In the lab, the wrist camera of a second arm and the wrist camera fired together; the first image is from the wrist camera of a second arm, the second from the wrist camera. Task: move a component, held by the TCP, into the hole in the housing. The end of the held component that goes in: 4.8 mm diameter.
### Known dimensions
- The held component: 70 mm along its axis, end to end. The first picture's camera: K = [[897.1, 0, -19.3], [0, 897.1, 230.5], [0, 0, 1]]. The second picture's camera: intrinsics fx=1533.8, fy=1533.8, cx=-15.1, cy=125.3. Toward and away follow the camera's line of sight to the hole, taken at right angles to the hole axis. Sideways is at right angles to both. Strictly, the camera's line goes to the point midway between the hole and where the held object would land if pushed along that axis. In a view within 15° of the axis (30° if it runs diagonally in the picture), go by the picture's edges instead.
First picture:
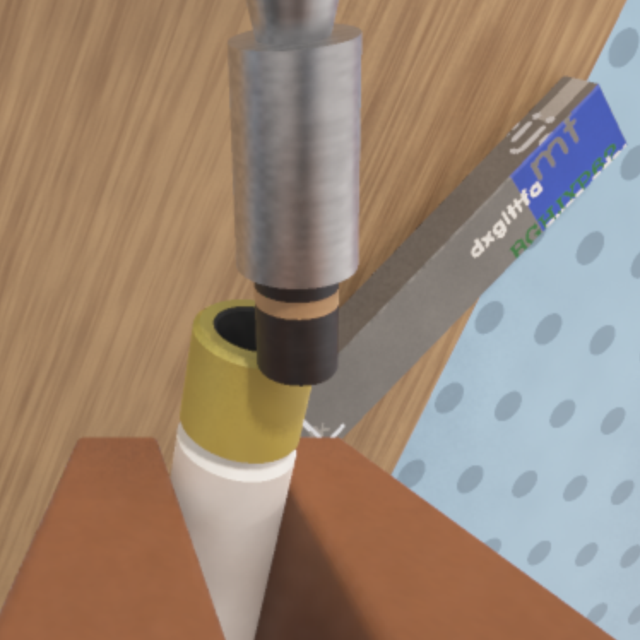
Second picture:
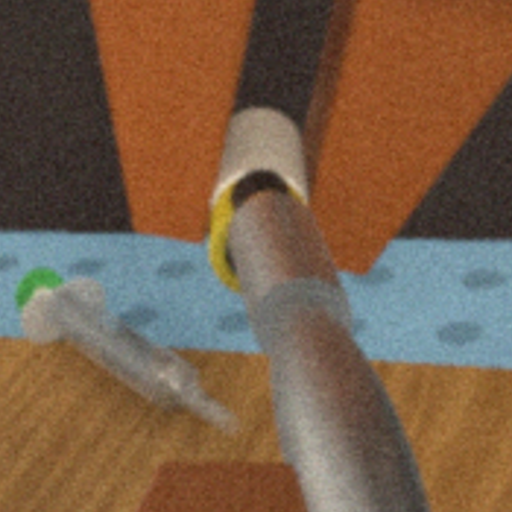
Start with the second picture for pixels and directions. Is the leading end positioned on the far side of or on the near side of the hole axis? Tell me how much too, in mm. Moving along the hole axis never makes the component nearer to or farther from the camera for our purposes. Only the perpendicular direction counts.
5.1 mm to the near side
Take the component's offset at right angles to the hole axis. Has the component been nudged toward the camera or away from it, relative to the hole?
Toward it
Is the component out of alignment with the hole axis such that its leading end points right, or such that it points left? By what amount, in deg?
8° left
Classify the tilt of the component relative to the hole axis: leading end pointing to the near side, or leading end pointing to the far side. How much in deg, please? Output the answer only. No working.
7° to the near side
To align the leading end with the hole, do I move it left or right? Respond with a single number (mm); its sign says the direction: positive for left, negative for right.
0.0
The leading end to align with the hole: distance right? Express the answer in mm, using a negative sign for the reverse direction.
0.0
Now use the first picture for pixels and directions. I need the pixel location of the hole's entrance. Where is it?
(256,328)
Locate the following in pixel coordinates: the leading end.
(296,366)
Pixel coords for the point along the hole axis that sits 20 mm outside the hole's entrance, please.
(311,33)
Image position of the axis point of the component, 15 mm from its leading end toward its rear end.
(294,133)
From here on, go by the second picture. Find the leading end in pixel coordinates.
(259,194)
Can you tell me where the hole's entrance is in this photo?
(260,253)
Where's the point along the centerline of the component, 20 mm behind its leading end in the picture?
(301,318)
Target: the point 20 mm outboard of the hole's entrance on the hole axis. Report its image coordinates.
(261,353)
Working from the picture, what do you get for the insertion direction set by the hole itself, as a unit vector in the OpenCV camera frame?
[0.17, -0.27, 0.95]
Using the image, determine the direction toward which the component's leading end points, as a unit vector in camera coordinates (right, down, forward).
[0.02, -0.38, 0.93]
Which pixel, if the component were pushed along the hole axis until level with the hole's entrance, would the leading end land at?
(259,192)
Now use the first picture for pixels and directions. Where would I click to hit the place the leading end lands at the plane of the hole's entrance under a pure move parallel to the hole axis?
(295,373)
